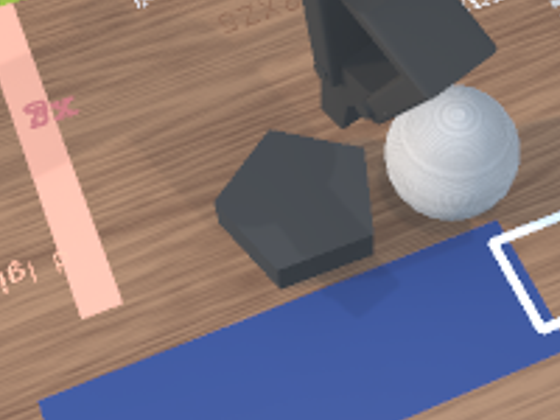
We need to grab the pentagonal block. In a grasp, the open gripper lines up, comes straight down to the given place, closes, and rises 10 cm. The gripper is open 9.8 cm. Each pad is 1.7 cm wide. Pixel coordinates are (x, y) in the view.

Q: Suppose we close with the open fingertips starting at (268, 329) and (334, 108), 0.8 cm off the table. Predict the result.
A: It's held firmly, and lifts cleanly.
